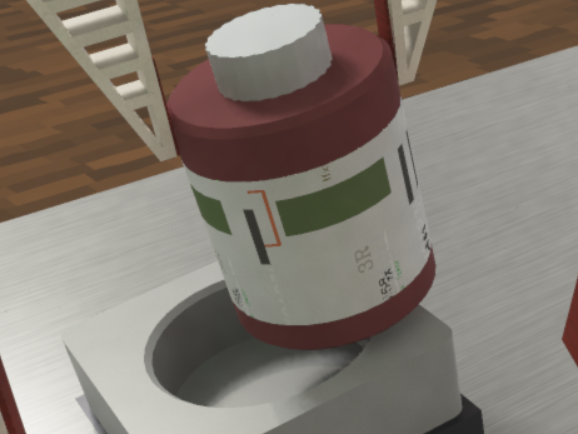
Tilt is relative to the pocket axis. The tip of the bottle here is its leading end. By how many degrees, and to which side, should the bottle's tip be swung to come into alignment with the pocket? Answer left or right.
4 degrees, left
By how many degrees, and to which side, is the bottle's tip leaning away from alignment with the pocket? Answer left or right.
4 degrees, right
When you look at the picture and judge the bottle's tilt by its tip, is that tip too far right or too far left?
The tip is too far right.
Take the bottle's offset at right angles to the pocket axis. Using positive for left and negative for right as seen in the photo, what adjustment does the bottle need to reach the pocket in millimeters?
+26.1 mm
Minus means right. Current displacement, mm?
-26.1 mm
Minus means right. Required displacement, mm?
26.1 mm
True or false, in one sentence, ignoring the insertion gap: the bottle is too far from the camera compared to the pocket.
True, it is too far from the camera.
